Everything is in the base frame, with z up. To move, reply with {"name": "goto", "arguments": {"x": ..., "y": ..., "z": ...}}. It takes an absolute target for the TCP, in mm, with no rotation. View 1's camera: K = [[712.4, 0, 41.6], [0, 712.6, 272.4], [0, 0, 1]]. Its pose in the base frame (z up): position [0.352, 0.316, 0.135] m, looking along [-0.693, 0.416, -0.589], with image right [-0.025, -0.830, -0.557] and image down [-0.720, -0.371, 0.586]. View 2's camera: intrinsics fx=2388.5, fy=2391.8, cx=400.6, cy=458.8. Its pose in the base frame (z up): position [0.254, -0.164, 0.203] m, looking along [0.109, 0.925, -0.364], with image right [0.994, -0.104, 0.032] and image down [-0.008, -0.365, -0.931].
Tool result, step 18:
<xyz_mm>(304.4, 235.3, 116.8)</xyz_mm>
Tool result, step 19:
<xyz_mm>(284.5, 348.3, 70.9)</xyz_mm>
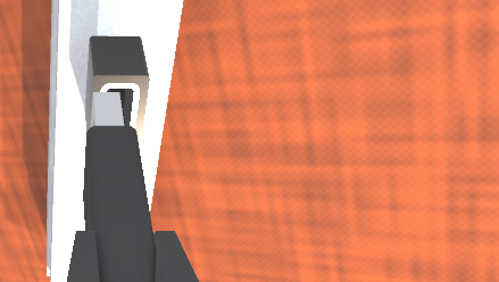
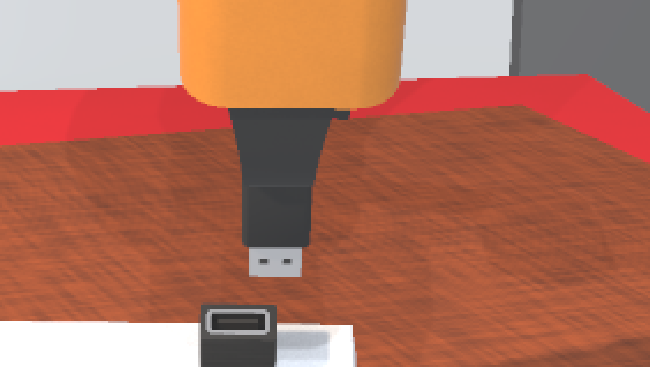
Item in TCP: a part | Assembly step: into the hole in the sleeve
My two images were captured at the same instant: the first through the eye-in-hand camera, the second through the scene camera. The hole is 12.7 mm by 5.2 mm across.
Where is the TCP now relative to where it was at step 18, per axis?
(-19.9, 113.0, -45.9)
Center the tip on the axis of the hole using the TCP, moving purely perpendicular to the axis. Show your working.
Now at (284.5, 348.3, 70.9)
Move by (-8.6, -3.1, -2.3)
x: 284.5 - 8.6 = 275.9
y: 348.3 - 3.1 = 345.2
z: 70.9 - 2.3 = 68.6
So: {"name": "goto", "arguments": {"x": 275.9, "y": 345.2, "z": 68.6}}
